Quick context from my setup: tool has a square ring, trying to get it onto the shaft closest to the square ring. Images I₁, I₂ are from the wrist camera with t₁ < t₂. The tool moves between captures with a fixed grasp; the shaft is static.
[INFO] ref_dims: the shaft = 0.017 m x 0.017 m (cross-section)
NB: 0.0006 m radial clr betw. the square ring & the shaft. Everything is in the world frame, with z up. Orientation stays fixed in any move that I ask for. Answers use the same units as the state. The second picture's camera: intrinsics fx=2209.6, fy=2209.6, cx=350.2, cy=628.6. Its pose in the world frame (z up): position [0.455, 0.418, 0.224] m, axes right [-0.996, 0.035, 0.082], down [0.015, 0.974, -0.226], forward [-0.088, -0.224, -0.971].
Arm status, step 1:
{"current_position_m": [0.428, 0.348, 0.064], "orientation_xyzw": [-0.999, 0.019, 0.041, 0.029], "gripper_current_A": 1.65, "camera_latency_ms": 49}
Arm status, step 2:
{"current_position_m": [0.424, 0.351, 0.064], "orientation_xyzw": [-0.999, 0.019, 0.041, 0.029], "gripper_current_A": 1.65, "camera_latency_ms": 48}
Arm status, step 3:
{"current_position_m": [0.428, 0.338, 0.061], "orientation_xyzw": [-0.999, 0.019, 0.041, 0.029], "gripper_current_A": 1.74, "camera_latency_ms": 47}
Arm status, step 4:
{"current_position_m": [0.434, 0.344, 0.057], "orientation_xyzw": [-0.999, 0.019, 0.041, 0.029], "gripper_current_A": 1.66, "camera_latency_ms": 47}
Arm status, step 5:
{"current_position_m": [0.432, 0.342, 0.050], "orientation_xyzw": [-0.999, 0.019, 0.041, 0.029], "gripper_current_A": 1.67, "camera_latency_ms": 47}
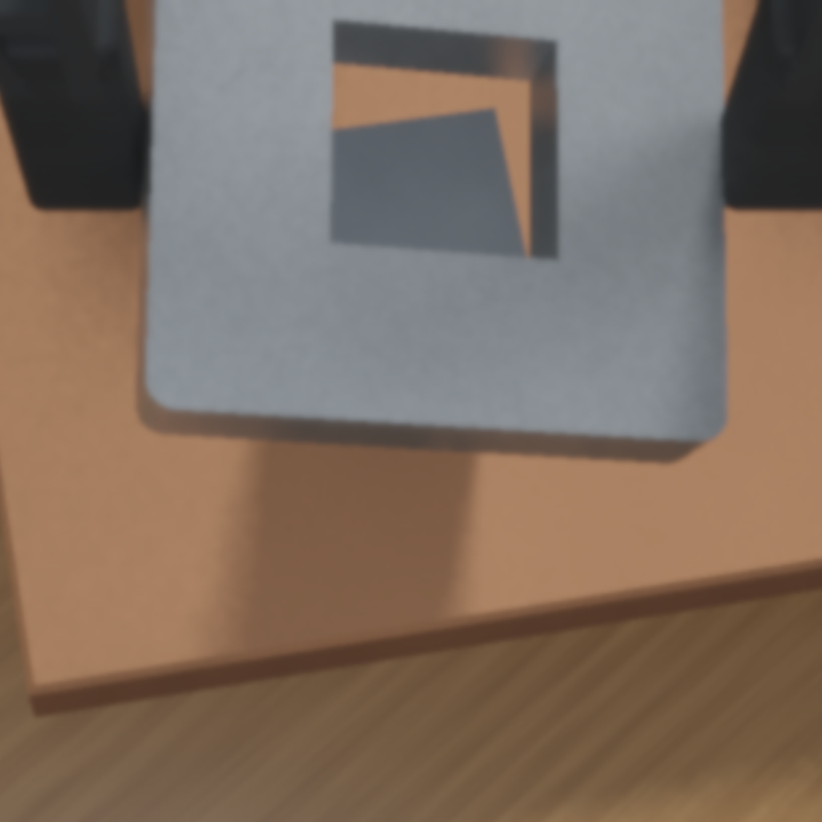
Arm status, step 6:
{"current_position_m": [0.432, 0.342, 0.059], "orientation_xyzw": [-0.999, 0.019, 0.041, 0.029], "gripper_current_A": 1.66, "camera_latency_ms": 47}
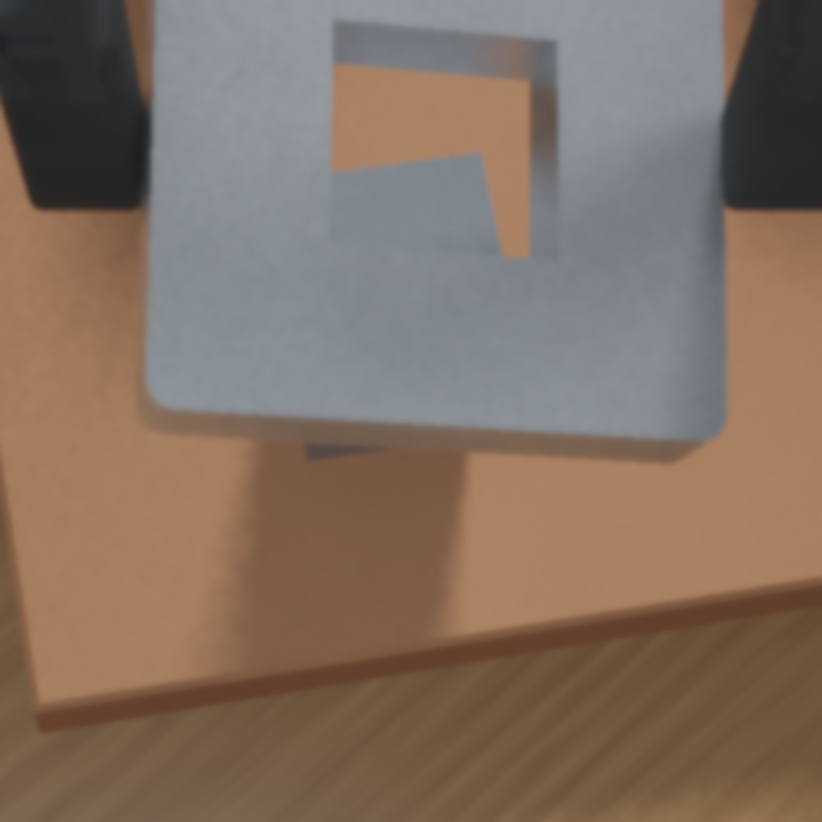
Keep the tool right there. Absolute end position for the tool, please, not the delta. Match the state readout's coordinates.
[0.432, 0.342, 0.059]

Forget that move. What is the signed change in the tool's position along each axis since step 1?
[0.004, -0.006, -0.005]

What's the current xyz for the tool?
[0.432, 0.342, 0.059]
